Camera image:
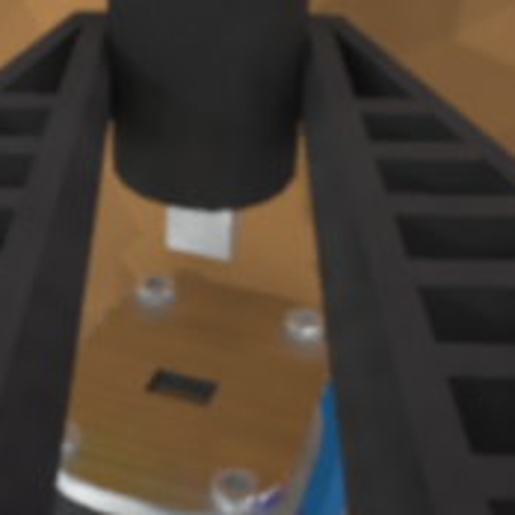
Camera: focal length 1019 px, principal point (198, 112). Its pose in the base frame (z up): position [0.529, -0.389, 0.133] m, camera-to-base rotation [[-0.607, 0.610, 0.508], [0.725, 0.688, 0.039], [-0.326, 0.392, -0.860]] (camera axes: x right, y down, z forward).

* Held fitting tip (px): (202, 245)
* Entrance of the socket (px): (182, 387)
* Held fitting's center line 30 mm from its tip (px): (207, 30)
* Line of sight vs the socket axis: 49.7°
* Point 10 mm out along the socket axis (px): (184, 328)
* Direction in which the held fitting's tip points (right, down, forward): [-0.01, 0.86, 0.51]
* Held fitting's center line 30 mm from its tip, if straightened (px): (212, 20)
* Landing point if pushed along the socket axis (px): (196, 396)
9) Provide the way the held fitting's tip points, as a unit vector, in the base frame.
[0.79, 0.60, -0.09]
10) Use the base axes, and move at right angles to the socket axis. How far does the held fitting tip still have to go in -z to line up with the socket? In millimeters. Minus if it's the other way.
1.1
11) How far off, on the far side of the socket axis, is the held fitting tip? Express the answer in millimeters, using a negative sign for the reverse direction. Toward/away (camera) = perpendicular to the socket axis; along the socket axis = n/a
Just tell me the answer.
-1.8
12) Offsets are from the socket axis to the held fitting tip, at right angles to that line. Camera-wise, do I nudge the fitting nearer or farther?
farther
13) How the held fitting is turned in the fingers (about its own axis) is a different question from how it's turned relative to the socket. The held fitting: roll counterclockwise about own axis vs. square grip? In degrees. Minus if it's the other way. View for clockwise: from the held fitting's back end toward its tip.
-17.9
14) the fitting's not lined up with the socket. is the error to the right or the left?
to the right
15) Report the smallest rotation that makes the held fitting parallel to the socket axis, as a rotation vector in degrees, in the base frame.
[3, -4, 1]
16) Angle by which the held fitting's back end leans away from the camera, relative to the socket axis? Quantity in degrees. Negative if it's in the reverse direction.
-5.3
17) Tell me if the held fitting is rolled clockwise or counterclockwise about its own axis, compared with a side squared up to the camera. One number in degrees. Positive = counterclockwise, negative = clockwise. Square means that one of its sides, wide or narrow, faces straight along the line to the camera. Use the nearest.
-17.7
